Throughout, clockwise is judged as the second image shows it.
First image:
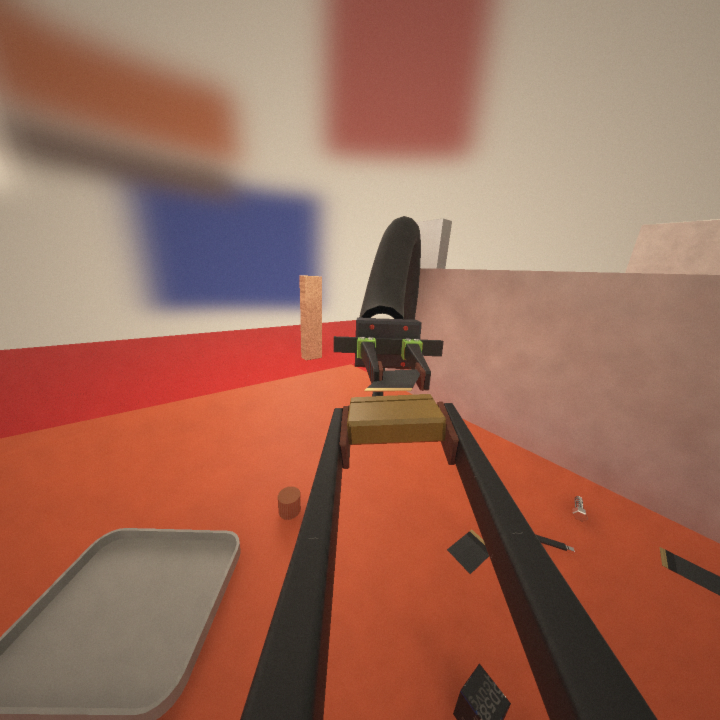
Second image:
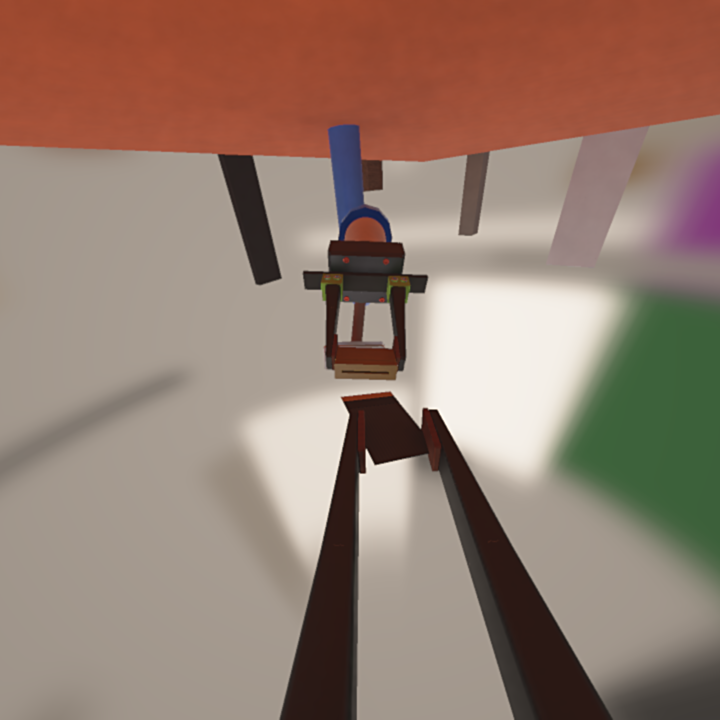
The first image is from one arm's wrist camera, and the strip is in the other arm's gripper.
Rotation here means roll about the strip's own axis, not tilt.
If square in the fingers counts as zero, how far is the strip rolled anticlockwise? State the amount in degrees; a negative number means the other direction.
-11
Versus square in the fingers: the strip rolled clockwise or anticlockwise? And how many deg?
Clockwise, 11°
